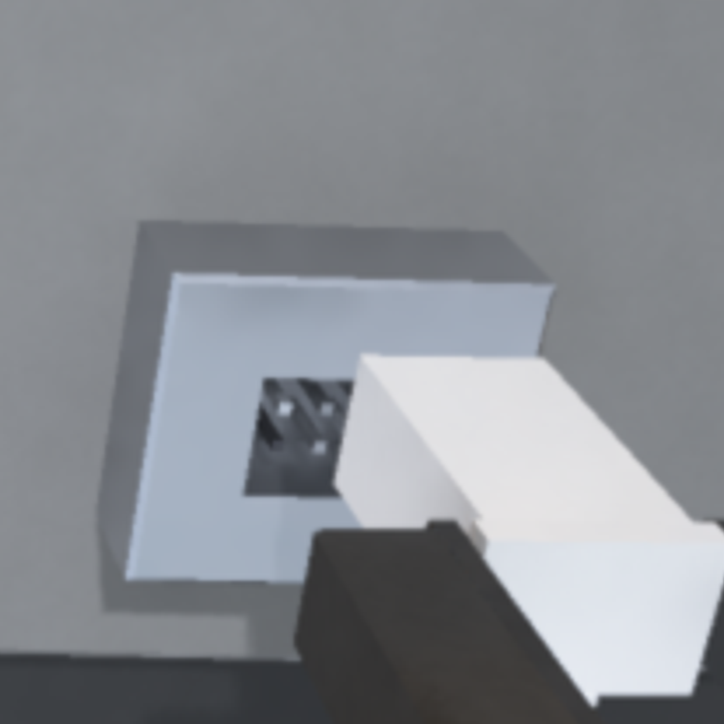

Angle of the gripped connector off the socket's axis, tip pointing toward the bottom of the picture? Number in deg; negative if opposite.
-1

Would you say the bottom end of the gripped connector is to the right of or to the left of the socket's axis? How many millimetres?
right, 0.1 mm

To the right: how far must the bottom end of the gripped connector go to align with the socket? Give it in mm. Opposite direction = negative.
-0.1

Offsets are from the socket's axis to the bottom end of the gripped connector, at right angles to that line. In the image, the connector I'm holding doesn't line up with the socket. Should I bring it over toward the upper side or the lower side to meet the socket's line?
lower

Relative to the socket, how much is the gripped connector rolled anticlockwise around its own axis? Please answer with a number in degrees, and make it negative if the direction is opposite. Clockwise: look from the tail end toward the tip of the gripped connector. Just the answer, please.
0

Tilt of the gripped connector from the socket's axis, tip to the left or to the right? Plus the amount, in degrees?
left, 1°
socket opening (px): (336, 439)
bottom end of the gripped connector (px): (436, 419)
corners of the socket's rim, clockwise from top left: (263, 377), (433, 382), (408, 500), (242, 496)
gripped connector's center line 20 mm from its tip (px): (587, 613)
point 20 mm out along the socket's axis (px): (449, 604)
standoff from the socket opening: 14.0 mm
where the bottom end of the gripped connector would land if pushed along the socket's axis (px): (356, 317)
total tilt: 2°
